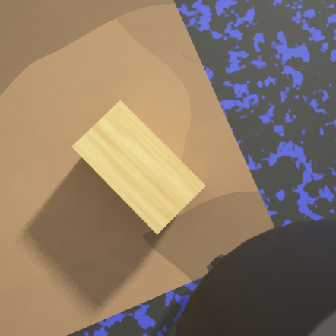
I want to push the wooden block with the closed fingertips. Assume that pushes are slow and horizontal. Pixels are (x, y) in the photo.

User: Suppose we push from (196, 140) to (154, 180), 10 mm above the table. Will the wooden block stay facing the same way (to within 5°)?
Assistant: No
